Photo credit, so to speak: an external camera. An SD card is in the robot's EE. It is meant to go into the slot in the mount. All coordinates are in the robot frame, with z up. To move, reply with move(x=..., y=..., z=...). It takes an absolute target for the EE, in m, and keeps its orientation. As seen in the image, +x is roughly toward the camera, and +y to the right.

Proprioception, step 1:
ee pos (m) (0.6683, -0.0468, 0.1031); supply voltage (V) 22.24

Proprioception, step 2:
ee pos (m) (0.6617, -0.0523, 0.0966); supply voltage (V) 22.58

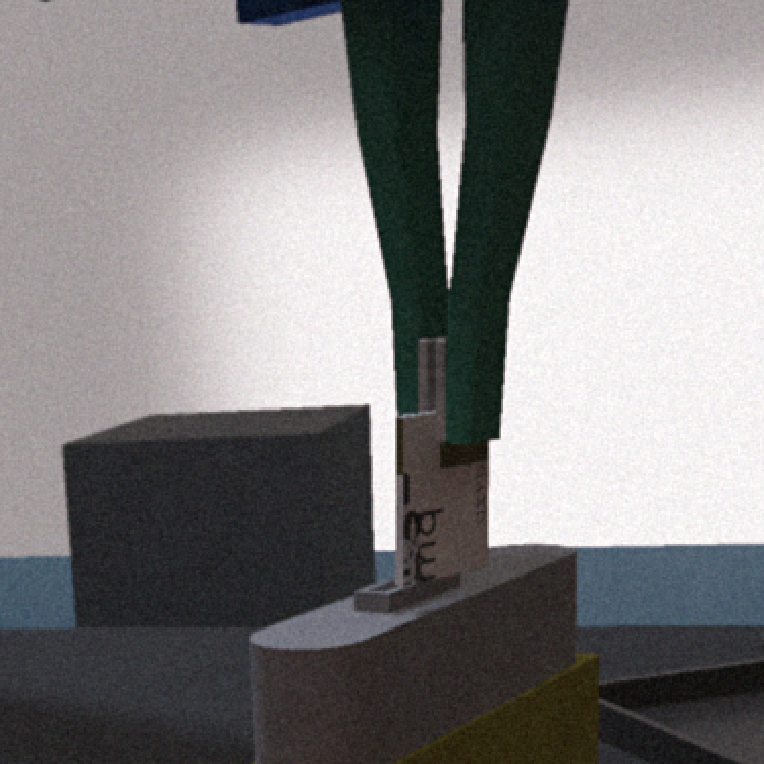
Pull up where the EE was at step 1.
(0.6683, -0.0468, 0.1031)
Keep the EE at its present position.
move(x=0.6617, y=-0.0523, z=0.0966)
